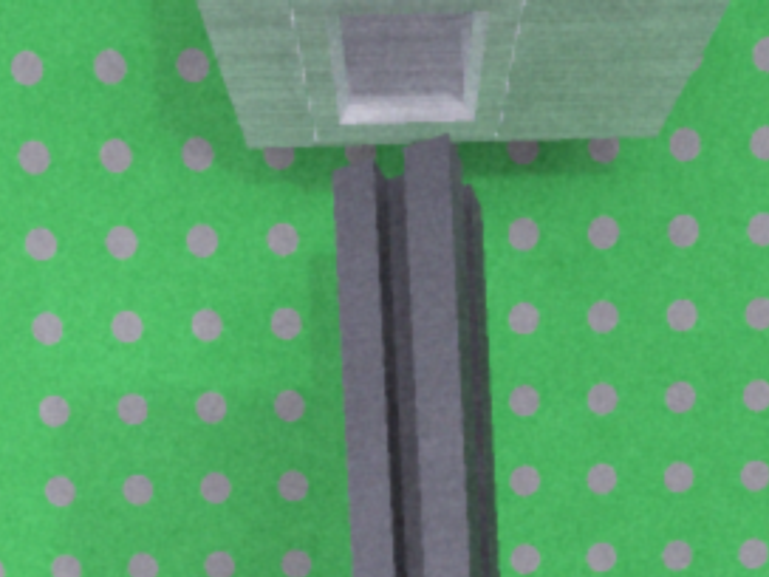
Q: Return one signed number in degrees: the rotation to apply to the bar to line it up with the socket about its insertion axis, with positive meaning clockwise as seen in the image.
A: 21
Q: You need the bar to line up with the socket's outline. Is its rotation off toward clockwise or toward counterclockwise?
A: It's off toward counterclockwise.
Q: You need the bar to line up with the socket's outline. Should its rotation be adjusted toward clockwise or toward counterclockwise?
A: It should be adjusted toward clockwise.
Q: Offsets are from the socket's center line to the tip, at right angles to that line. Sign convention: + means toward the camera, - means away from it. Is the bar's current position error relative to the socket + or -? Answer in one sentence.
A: The error is -.
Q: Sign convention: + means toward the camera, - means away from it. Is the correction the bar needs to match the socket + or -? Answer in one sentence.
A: The correction is +.
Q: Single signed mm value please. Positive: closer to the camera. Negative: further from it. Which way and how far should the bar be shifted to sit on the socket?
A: 3
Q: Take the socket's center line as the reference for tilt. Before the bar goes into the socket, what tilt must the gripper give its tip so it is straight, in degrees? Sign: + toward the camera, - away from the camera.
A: +6°
